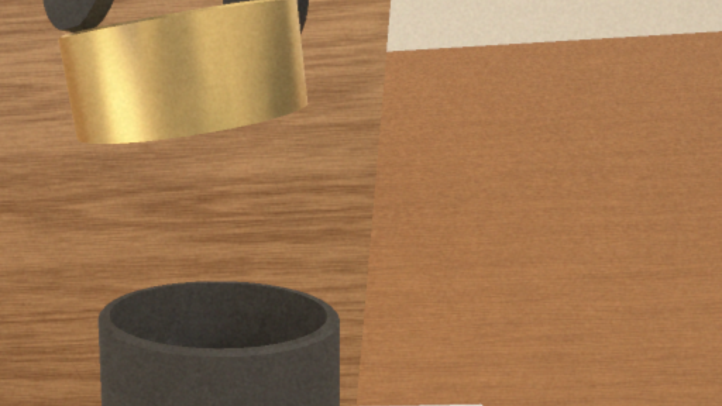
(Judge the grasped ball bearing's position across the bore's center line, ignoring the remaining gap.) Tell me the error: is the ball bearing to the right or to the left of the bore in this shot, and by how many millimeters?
To the left, 3 millimeters

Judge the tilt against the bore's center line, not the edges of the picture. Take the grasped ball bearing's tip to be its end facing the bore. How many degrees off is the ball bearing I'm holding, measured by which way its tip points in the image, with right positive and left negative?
7°

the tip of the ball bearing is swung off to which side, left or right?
right

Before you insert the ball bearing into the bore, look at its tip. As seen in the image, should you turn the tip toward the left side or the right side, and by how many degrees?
The left side, 7 degrees

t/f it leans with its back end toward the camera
true

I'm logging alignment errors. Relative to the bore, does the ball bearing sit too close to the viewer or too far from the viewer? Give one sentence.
It sits too close to the viewer.
